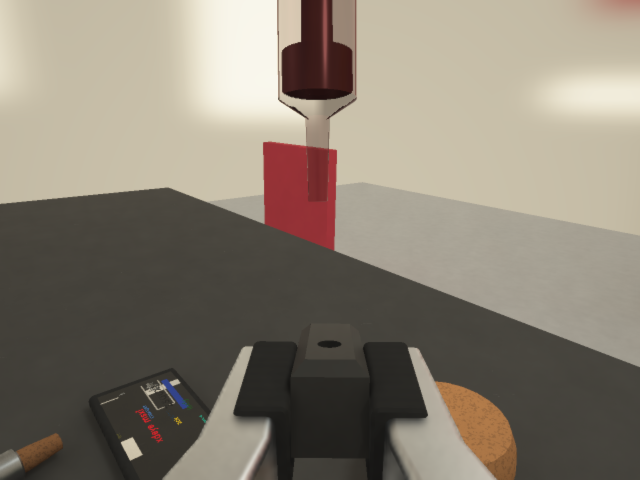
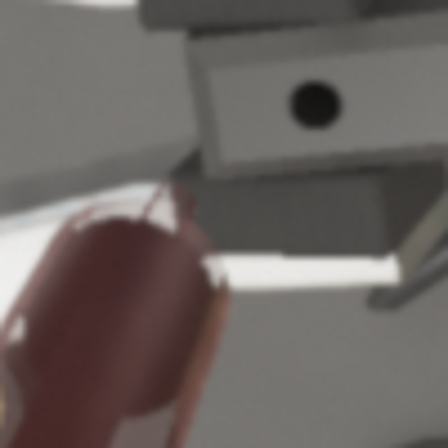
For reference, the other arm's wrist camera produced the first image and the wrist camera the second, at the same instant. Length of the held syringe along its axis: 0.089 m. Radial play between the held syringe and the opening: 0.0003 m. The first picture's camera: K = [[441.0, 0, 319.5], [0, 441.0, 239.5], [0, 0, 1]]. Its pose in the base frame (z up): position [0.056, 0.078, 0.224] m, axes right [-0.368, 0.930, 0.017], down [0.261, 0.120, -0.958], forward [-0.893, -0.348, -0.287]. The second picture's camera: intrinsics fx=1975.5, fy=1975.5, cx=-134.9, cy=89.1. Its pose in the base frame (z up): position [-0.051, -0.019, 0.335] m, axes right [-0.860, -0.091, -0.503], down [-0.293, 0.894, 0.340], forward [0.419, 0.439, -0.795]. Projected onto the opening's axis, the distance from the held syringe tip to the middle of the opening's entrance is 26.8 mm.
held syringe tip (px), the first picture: [318, 201]
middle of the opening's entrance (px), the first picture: [329, 344]
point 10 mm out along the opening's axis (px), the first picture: [329, 291]
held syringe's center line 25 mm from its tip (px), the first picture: [317, 49]
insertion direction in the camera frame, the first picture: [0.00, 1.00, 0.07]
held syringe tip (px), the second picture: [173, 202]
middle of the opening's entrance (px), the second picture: [315, 105]
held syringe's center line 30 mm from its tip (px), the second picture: [93, 373]
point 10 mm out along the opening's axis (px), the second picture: [302, 143]
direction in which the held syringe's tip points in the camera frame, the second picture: [0.30, -0.30, 0.91]
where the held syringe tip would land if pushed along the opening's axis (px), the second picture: [225, 93]
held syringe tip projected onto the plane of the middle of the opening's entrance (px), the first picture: [318, 356]
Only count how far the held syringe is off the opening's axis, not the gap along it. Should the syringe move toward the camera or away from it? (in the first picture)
away
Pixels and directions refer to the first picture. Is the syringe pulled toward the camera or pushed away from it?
pulled
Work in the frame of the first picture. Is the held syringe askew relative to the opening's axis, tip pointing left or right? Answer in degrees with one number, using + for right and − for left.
0
